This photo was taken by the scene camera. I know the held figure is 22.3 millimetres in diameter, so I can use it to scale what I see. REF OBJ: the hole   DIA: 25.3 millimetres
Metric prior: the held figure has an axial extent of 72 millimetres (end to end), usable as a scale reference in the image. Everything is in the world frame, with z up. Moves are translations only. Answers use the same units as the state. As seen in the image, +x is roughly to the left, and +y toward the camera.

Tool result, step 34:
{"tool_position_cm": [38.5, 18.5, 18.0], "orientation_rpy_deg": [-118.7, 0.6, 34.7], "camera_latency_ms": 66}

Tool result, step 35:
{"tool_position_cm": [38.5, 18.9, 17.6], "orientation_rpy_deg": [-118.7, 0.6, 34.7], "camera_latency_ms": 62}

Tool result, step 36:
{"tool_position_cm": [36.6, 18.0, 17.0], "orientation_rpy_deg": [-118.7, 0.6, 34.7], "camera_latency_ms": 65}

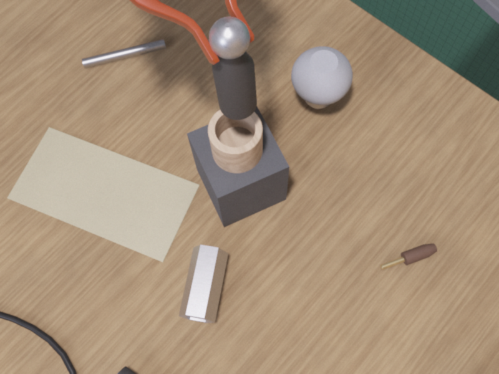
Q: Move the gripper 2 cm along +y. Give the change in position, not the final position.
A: [0.0, 2.0, 0.0]

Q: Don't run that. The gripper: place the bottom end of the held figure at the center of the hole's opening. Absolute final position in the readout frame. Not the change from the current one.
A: [36.9, 18.5, 14.8]
